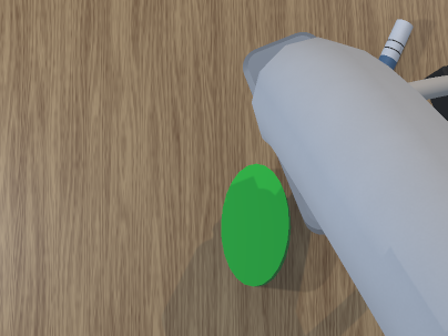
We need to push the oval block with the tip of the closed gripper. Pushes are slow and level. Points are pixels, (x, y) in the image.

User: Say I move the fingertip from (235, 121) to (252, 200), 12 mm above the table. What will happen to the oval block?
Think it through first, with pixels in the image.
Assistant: In the image, it goes mostly down.
The center of mass is at (256, 225).
The push's line passes through the center of mass.
Pushing down, through the center of mass, slides it with almost no turn.
Answer: It slides along with almost no turn.
